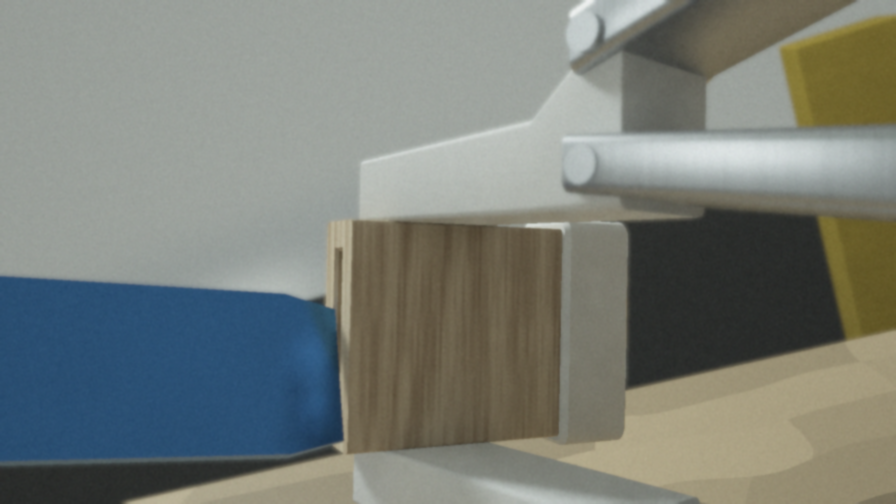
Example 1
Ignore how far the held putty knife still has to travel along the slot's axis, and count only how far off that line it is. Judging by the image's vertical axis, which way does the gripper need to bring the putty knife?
Up
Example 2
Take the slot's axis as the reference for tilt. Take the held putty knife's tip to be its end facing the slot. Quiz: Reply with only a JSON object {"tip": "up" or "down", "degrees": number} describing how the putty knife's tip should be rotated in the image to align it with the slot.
{"tip": "up", "degrees": 3.3}
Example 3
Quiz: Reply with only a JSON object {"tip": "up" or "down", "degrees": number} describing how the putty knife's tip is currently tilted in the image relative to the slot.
{"tip": "down", "degrees": 3.3}
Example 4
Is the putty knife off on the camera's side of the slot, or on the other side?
the camera's side
